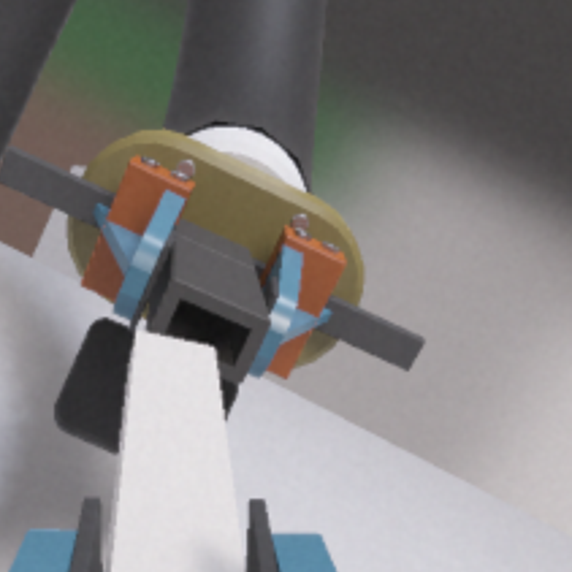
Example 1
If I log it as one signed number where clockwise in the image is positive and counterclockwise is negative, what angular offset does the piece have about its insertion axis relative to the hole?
-11°
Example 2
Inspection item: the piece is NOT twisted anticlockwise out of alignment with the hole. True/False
False
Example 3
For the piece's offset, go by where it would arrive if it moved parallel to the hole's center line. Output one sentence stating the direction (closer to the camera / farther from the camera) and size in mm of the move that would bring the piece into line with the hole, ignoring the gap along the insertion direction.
Move it 3.0 mm farther from the camera.
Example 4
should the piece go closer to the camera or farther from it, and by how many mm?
farther from the camera, 3.0 mm
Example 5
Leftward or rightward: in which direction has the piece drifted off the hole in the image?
Leftward
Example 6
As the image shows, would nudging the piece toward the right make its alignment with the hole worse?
No
